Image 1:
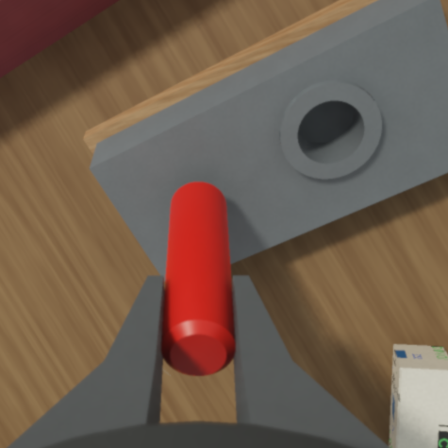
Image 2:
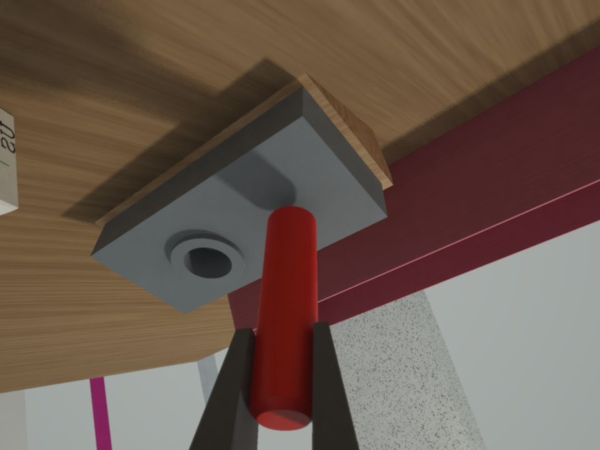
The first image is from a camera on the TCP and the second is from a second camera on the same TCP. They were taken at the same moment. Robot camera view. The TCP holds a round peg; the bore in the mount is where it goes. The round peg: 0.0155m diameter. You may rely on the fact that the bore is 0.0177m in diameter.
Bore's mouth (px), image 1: (330,133)
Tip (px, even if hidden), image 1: (198,203)
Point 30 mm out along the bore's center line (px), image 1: (352,185)
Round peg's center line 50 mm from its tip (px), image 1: (198,315)
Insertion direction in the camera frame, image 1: [0.00, -0.60, 0.80]
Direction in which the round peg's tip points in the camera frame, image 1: [0.00, -0.60, 0.80]
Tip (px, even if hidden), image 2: (292,219)
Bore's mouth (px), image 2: (207,263)
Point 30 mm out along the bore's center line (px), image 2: (192,336)
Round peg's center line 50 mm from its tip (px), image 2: (285,365)
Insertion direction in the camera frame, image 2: [0.02, -0.71, 0.70]
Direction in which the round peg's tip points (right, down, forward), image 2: [0.02, -0.70, 0.71]
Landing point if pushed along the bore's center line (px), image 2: (292,214)
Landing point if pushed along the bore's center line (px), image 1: (198,198)
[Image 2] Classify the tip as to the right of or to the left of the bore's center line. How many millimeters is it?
Right, 26.2 mm
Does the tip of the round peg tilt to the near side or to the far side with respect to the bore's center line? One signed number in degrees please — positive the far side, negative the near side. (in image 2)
1
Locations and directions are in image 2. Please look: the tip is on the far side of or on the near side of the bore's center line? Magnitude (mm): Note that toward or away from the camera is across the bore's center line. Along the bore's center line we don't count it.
Near side, 30.5 mm
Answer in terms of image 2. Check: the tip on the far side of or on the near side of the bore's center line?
Near side
